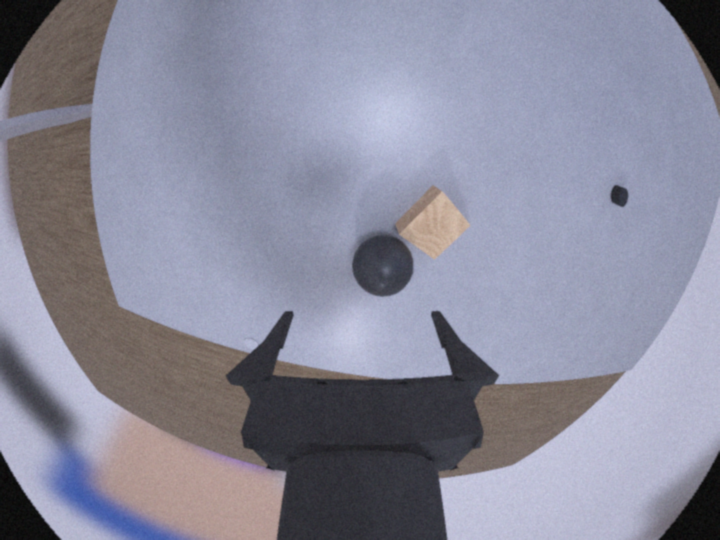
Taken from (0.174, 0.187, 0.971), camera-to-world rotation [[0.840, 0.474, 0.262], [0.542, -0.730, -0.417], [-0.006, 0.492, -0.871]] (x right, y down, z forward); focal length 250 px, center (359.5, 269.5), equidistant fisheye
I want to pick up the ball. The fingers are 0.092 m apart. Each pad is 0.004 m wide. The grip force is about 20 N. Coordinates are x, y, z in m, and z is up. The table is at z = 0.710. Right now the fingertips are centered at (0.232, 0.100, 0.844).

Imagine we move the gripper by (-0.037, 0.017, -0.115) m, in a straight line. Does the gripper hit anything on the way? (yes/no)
no

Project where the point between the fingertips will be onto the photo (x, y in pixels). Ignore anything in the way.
(340, 212)

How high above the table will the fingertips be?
0.020 m
